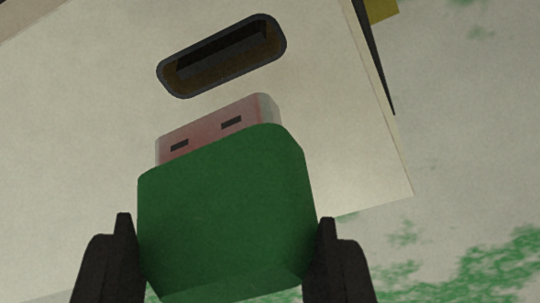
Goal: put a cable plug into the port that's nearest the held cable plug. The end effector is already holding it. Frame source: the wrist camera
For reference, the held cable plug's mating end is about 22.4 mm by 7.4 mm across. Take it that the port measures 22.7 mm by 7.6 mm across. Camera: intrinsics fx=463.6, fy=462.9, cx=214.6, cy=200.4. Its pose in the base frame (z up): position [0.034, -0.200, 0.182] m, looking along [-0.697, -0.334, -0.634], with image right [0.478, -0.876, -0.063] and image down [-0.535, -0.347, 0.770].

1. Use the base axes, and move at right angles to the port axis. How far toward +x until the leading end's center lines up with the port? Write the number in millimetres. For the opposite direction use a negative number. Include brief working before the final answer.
Move to the right ≈ -0.4 mm, along [0.41, -0.91, 0.00]
Move away from the viewer ≈ -4.2 mm, along [-0.91, -0.41, 0.00]
x: -0.4 × 0.41 + -4.2 × -0.91 = 3.7 mm
Answer: 3.7

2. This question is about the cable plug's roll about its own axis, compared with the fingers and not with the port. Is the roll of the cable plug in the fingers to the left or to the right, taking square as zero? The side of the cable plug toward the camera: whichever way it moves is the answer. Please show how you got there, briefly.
Across its leading end, its midline runs from [162, 150] to [274, 100]
Square in the fingers, that would run from [149, 130] to [280, 122]
So it's rolled about 31° to the left
Answer: Left

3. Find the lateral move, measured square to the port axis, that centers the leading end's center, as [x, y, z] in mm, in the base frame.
[3.6, 2.1, 0.0]

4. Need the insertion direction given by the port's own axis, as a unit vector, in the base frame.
[0.00, 0.00, -1.00]

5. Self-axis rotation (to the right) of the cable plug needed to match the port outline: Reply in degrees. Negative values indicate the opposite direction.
1

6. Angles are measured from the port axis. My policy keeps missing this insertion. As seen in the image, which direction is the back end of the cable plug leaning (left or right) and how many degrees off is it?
Right, 8 degrees

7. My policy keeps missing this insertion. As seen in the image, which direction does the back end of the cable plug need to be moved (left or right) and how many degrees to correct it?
Left, 8 degrees

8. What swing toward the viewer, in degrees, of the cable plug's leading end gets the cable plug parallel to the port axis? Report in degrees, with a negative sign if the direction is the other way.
-9

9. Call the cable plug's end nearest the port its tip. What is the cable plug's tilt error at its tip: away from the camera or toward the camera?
The tip is off by 9° toward the camera.

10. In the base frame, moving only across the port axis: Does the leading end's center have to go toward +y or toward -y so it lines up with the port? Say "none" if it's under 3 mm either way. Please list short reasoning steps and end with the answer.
Move to the right ≈ -0.4 mm, along [0.41, -0.91, 0.00]
Move away from the viewer ≈ -4.2 mm, along [-0.91, -0.41, 0.00]
y: -0.4 × -0.91 + -4.2 × -0.41 = 2.1 mm
Answer: none

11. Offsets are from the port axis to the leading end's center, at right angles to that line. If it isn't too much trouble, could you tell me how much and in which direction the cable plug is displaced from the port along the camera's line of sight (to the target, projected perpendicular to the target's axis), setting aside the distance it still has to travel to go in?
4.2 mm away from the camera

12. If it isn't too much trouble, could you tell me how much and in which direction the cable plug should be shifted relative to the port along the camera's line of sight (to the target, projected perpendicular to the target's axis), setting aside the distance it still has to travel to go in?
4.2 mm toward the camera

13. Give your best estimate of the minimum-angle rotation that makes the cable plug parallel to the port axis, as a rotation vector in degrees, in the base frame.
[-11, 5, 0]

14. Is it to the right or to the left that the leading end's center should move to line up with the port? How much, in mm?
0.4 mm left

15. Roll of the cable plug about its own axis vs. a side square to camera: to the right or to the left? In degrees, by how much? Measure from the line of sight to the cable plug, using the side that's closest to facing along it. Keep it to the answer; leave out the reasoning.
28° left

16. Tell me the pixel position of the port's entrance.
[219, 59]

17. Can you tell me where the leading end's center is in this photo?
[214, 126]

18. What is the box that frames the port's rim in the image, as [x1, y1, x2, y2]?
[156, 14, 285, 98]

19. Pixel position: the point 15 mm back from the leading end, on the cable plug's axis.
[221, 202]

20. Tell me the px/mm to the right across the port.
5.5

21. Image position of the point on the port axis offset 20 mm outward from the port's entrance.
[211, 134]

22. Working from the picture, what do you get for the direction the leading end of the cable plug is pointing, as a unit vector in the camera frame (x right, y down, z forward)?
[-0.07, -0.87, 0.49]

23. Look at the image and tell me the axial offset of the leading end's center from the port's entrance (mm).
13.5

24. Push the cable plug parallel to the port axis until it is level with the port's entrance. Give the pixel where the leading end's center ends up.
[219, 79]
